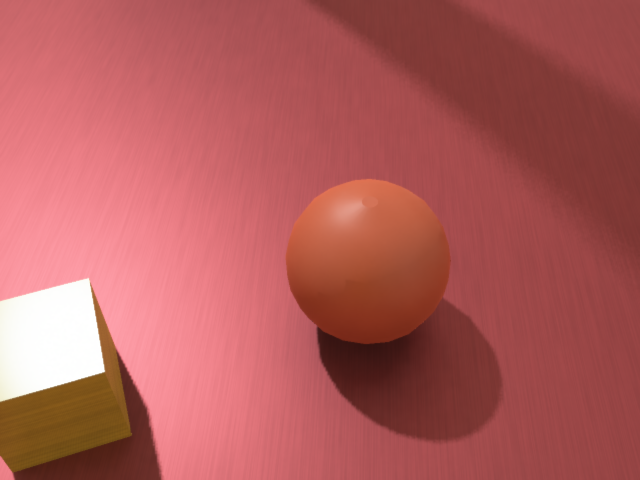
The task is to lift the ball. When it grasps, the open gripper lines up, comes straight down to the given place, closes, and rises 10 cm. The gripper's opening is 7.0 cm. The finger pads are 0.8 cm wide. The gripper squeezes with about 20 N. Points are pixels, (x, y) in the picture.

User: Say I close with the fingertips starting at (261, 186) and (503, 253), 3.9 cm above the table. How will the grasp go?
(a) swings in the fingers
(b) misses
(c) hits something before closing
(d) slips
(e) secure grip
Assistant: d
